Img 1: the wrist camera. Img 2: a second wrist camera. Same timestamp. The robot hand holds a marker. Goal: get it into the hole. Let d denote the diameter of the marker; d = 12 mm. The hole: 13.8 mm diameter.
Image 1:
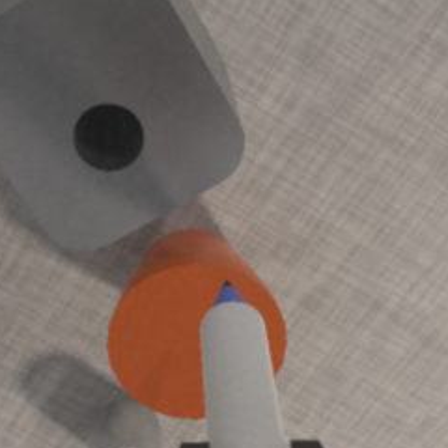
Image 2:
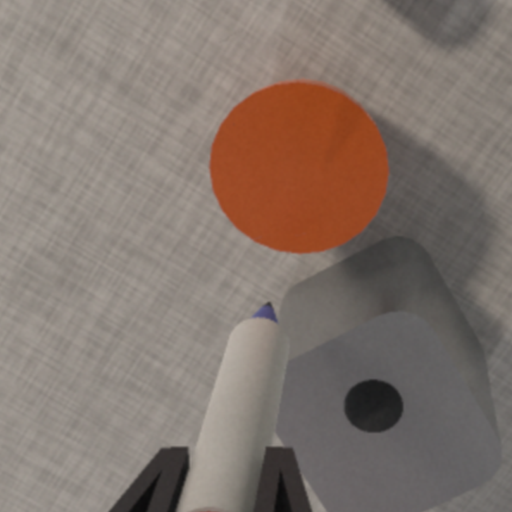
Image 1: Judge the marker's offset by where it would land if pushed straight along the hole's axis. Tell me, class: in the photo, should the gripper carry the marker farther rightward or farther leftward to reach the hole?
It should carry it farther leftward.
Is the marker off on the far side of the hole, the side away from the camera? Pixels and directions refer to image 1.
Yes
